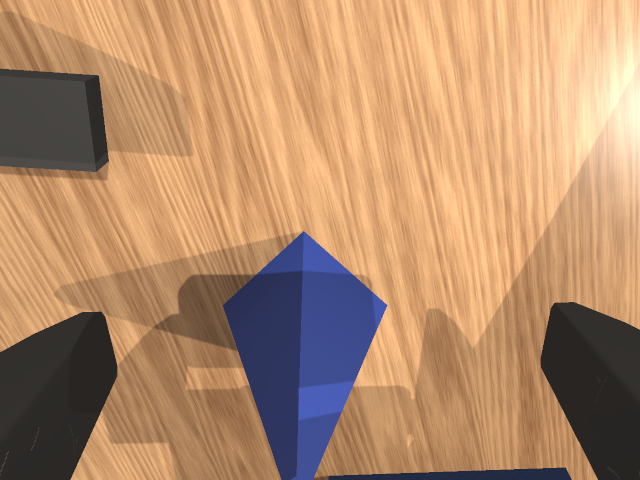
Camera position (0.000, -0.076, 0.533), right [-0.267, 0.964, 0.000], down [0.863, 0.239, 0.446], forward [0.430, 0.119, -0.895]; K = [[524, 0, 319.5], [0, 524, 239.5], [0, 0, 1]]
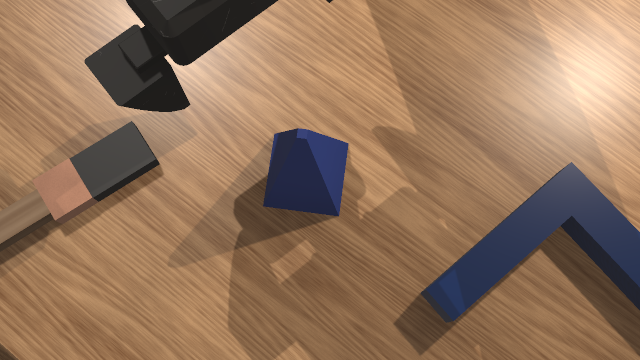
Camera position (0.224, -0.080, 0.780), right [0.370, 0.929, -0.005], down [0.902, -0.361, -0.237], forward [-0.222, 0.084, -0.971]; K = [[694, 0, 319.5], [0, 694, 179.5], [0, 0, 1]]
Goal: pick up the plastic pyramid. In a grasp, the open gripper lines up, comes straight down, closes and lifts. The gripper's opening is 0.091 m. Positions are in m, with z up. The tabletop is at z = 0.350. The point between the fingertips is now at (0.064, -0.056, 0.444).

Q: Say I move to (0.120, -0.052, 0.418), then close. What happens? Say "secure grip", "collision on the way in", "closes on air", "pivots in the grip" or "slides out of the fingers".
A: secure grip

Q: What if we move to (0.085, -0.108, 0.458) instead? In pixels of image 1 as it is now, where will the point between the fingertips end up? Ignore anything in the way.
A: (37, 409)

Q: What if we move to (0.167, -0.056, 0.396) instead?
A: (251, 472)

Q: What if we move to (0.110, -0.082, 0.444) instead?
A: (172, 462)

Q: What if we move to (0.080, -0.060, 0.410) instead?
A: (300, 304)

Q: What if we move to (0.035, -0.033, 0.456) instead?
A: (509, 273)

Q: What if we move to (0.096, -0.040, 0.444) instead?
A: (358, 455)

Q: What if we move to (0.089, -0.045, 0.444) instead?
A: (347, 430)
